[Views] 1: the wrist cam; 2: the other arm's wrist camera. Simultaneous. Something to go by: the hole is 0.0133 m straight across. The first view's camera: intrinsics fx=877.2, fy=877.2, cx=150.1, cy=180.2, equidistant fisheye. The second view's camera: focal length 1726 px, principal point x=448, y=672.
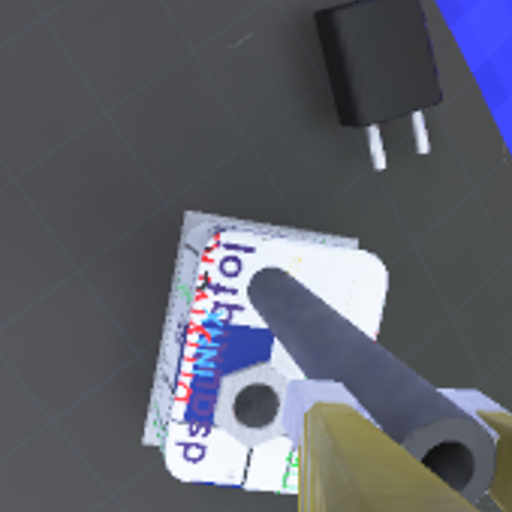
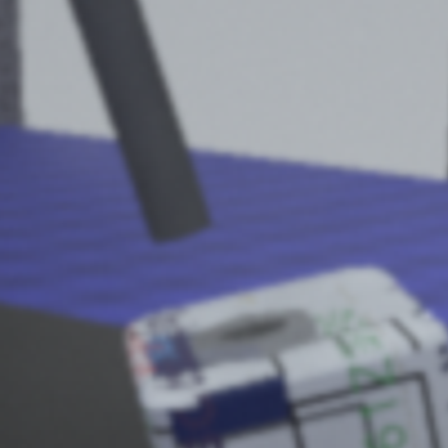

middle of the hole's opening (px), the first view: x=257, y=406
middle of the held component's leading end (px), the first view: x=271, y=290
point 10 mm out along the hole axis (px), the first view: x=265, y=416
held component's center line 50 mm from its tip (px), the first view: x=307, y=327
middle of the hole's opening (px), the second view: x=251, y=328
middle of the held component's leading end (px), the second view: x=182, y=232
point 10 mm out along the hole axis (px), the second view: x=238, y=275
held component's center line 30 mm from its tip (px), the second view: x=130, y=80
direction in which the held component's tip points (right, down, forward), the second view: [0.26, 0.86, 0.44]
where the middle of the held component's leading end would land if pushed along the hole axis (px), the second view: x=199, y=300
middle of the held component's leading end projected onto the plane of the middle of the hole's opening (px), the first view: x=259, y=282
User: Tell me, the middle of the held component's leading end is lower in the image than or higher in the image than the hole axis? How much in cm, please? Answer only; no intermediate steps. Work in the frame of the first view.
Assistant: higher, 3.55 cm
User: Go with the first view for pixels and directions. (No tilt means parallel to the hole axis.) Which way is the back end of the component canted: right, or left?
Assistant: It's canted left.
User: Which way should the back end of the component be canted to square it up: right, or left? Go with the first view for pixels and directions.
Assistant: It should be canted right.
